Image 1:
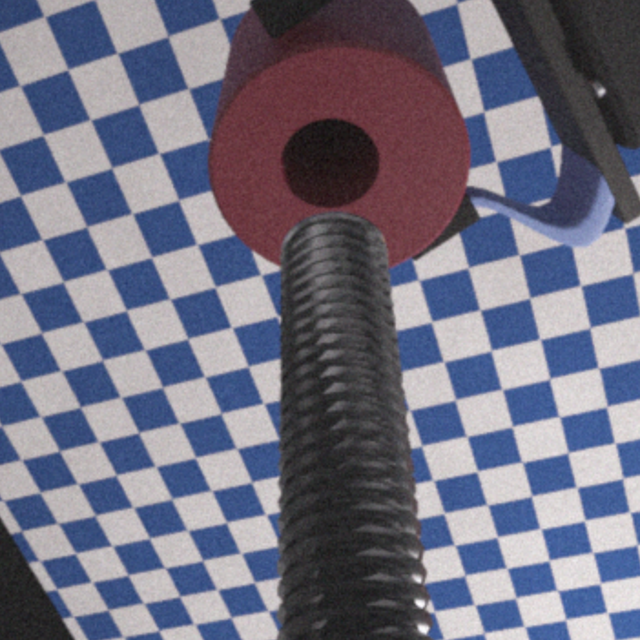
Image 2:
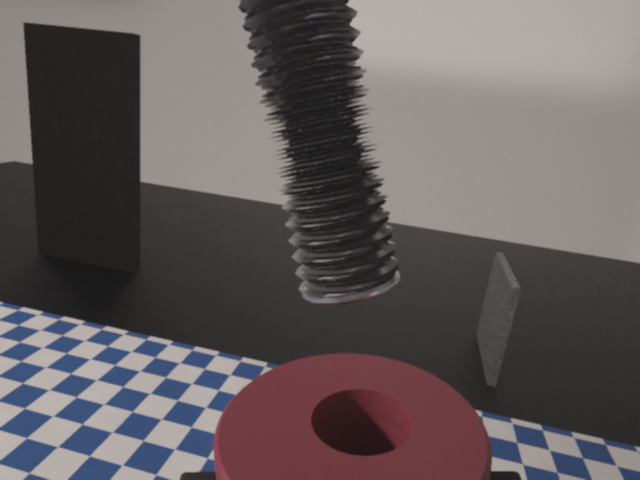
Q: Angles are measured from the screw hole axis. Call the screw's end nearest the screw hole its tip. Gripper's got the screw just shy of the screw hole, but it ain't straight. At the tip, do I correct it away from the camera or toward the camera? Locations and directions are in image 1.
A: Away

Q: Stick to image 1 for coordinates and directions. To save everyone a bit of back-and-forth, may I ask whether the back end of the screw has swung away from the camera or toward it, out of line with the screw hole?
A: Away

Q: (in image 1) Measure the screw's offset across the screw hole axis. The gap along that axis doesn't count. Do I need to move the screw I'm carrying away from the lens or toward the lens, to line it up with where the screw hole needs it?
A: I need to move it toward the lens.

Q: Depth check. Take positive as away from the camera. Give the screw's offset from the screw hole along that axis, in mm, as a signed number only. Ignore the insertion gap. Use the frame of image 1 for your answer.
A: +2.8
